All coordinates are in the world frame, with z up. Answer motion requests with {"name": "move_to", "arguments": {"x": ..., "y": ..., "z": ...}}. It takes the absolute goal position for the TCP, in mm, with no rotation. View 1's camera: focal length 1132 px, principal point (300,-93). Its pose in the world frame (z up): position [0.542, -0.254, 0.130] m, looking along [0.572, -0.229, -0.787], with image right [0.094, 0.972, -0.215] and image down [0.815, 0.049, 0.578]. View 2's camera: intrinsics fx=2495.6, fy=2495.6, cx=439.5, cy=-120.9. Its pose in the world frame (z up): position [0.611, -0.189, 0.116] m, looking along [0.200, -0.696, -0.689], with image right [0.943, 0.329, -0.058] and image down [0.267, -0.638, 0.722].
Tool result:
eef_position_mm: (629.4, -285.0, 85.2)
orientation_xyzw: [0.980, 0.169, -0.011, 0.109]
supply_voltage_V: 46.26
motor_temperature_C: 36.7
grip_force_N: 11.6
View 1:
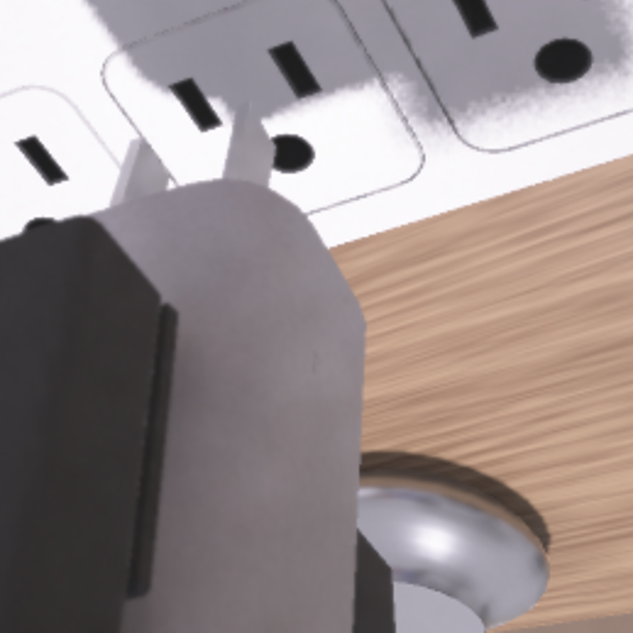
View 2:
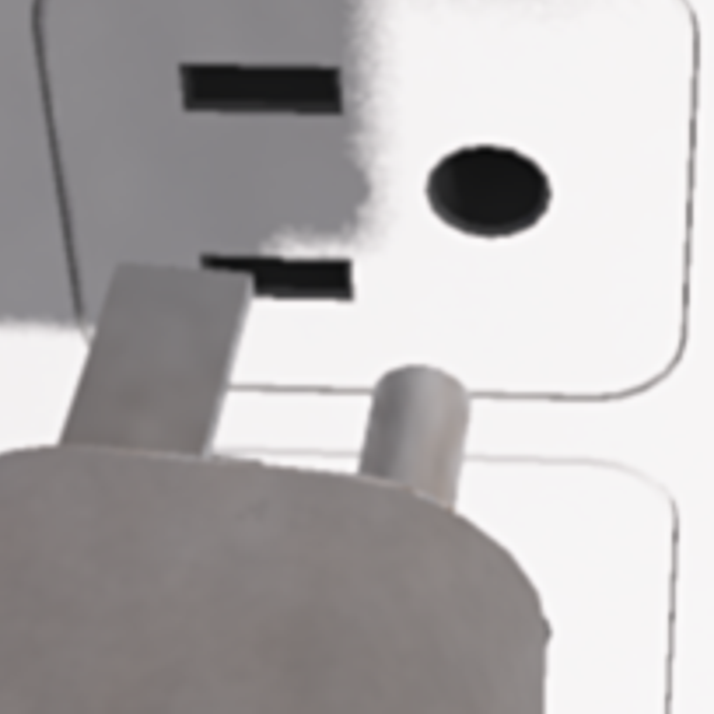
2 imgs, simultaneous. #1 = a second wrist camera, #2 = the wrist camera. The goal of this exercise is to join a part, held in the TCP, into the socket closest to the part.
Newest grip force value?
11.6 N
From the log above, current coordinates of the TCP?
(629.4, -285.0, 85.2)
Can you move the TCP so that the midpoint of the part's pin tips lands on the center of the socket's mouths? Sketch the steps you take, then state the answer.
Now at (629.4, -285.0, 85.2)
Move by (2.1, 1.7, -10.7)
x: 629.4 + 2.1 = 631.5
y: -285.0 + 1.7 = -283.3
z: 85.2 - 10.7 = 74.5
Final answer: {"name": "move_to", "arguments": {"x": 631.5, "y": -283.3, "z": 74.5}}
